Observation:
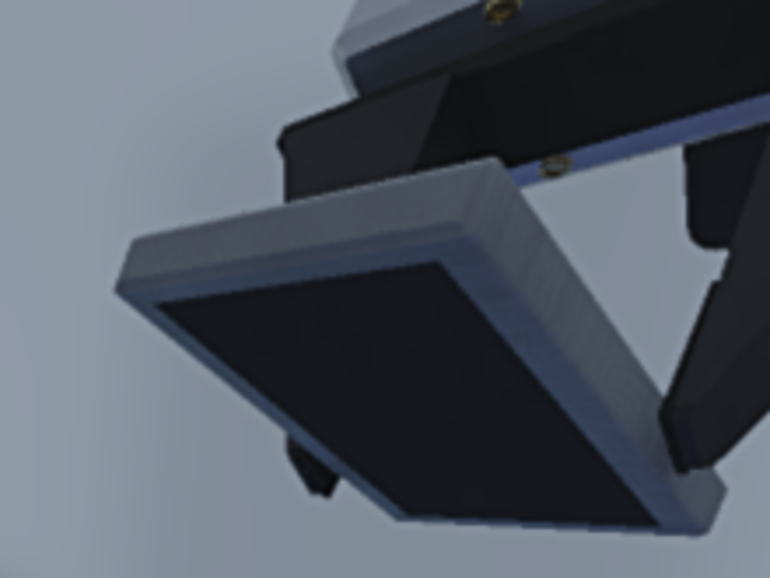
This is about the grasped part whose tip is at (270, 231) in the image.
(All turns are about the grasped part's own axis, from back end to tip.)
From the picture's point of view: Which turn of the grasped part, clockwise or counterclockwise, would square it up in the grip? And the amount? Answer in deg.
Counterclockwise, 6.7 degrees
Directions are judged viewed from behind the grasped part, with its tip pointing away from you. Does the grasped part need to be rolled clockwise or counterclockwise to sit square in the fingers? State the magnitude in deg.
Clockwise, 6.7 degrees
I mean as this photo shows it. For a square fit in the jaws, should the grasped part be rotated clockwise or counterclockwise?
Counterclockwise
